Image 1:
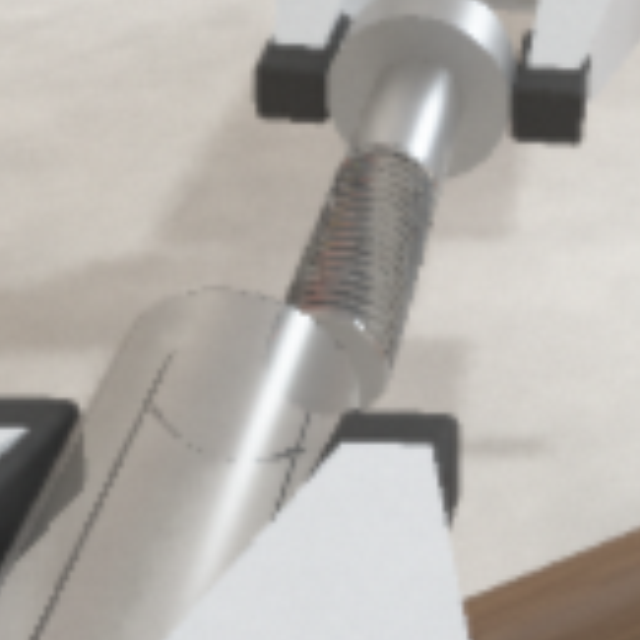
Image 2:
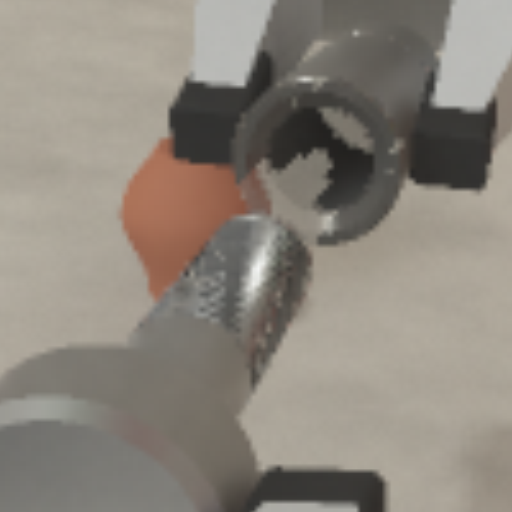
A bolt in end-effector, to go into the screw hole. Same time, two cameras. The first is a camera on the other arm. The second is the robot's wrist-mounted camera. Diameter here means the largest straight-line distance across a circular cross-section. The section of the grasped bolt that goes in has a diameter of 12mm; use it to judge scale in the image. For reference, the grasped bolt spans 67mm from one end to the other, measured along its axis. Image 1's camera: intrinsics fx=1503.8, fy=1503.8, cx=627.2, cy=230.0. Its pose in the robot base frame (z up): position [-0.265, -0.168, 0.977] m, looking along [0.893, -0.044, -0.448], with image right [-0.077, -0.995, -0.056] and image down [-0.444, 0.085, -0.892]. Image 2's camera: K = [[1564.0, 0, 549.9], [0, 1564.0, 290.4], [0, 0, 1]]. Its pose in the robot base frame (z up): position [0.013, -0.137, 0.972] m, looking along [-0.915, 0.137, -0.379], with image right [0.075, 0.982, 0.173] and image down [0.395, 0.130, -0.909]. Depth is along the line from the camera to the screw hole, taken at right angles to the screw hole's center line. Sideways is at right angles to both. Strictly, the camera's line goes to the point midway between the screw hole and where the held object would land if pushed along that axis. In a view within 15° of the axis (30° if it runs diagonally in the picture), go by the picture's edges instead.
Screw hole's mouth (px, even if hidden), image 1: (239, 385)
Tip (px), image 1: (325, 368)
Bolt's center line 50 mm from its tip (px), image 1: (410, 122)
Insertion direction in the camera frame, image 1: [-0.04, 0.54, -0.84]
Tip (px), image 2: (260, 264)
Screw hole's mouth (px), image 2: (317, 163)
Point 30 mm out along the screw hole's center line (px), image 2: (265, 225)
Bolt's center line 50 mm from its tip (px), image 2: (131, 455)
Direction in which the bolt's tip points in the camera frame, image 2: [0.02, -0.31, 0.95]
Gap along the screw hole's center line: 13.5 mm
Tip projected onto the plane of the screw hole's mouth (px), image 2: (283, 233)
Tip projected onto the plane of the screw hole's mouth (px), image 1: (292, 467)
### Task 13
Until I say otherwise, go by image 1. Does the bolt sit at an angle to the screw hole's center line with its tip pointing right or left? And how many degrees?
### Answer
Left, 0.6°
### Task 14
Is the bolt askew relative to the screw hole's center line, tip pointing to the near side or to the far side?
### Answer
Near side
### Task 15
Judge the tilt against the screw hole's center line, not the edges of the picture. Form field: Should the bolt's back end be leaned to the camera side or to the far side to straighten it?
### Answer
The back end should be leaned 2.1° to the camera side.
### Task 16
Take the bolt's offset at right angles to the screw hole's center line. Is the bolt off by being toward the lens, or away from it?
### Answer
Away from the lens, 6.9 mm.
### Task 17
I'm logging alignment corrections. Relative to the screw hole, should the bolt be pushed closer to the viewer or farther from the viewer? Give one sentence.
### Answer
It should be pushed closer to the viewer.
